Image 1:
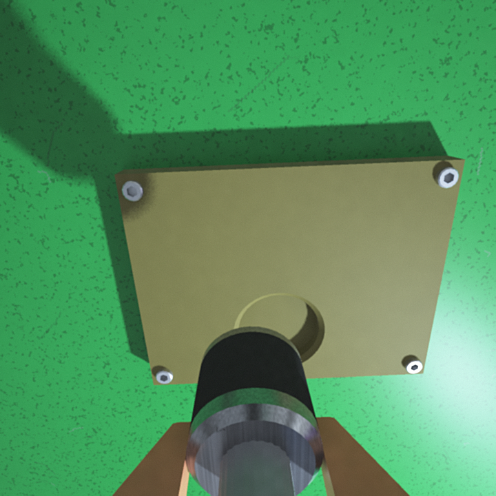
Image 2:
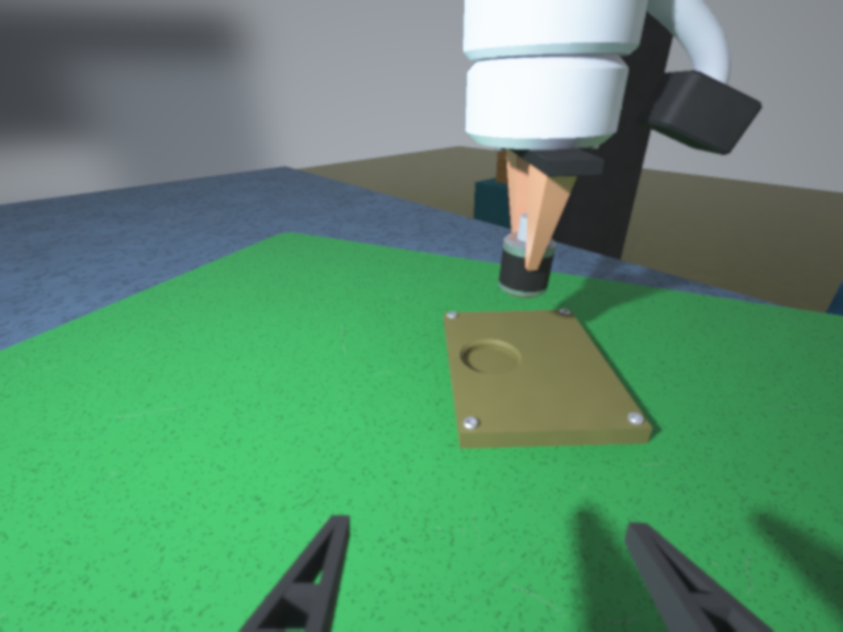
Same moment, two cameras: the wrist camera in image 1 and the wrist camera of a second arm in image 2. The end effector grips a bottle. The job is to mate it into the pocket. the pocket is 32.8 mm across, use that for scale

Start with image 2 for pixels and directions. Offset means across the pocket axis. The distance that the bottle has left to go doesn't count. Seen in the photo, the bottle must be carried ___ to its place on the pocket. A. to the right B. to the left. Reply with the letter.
B

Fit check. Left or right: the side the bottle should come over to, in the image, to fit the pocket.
Left

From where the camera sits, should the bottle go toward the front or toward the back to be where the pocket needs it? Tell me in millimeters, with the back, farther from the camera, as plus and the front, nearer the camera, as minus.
-15.5 mm

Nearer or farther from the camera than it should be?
farther

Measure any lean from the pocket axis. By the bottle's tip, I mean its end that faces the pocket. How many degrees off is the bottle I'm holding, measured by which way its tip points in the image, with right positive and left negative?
-3°

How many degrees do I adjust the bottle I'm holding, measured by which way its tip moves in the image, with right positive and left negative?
3°
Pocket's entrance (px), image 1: (279, 333)
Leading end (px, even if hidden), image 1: (251, 365)
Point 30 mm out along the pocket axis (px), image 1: (288, 389)
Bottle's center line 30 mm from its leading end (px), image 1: (255, 465)
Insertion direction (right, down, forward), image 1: [-0.02, -0.38, 0.93]
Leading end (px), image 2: (522, 288)
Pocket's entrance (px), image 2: (490, 355)
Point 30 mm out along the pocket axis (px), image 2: (493, 311)
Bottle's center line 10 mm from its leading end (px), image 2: (524, 272)
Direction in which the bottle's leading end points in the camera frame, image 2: [-0.03, 0.87, 0.50]
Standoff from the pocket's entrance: 38.3 mm
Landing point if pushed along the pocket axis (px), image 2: (515, 344)
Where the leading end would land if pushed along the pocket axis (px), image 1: (248, 295)

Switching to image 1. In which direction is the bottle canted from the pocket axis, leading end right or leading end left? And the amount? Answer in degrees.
0°

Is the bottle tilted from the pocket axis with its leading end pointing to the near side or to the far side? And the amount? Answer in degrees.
Far side, 3°

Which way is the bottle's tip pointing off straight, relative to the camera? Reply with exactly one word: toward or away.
away
